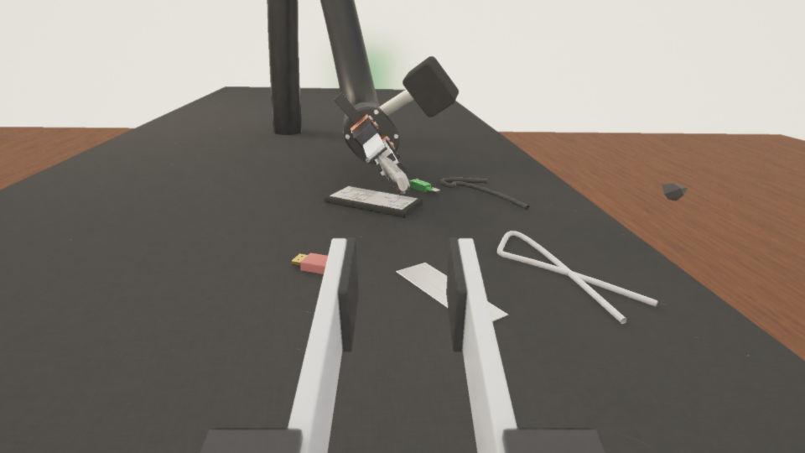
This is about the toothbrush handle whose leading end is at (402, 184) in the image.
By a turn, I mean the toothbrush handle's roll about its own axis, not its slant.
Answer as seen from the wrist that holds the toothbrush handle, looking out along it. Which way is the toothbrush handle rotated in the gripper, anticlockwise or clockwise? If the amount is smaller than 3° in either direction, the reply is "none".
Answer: Anticlockwise
